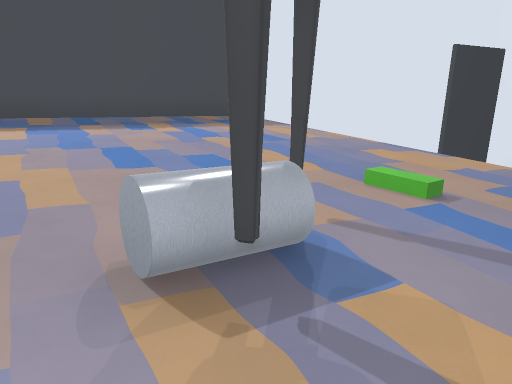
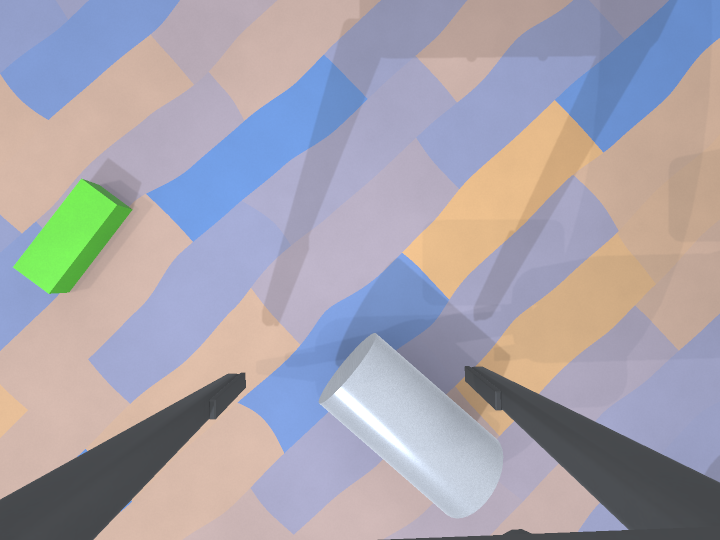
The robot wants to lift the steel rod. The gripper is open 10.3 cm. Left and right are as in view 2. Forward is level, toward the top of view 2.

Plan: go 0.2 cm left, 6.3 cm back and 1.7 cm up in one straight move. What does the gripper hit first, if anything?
The steel rod
